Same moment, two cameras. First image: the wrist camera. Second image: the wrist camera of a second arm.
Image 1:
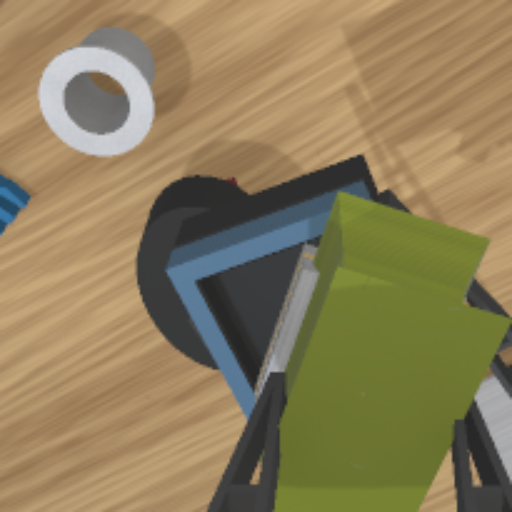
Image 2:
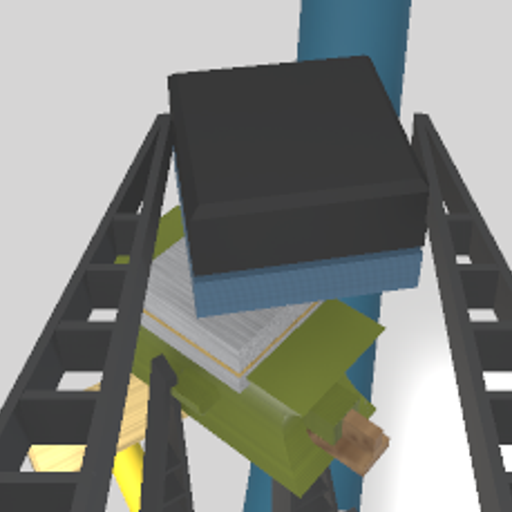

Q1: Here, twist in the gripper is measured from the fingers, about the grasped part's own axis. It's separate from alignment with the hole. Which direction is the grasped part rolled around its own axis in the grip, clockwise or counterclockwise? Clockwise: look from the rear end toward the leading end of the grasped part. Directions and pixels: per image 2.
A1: clockwise
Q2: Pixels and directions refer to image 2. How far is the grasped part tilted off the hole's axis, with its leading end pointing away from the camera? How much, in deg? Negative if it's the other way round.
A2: 2
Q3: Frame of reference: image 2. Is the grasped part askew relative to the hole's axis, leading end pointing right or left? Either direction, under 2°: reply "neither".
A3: neither
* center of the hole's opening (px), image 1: [304, 322]
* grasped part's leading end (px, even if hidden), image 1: [358, 333]
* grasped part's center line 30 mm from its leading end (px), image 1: [361, 435]
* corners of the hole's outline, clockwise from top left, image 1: [198, 282], [349, 228], [405, 361], [264, 407]
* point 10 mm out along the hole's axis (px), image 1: [302, 350]
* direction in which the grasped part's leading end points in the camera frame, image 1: [-0.04, -0.56, 0.83]
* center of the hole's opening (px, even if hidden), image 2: [288, 224]
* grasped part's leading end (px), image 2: [231, 271]
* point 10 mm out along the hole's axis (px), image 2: [287, 261]
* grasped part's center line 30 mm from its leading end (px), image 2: [235, 372]
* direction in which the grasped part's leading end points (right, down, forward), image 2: [0.01, -0.80, -0.60]
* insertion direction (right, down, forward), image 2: [0.02, -0.78, -0.62]
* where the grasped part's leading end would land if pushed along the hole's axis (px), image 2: [230, 231]
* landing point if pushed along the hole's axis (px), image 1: [358, 304]
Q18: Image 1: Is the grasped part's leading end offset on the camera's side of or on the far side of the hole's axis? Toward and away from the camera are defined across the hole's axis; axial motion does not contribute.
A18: camera's side
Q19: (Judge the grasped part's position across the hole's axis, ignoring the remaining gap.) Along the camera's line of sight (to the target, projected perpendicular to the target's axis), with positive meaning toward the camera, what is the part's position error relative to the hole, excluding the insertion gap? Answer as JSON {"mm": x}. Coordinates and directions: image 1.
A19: {"mm": 4.4}
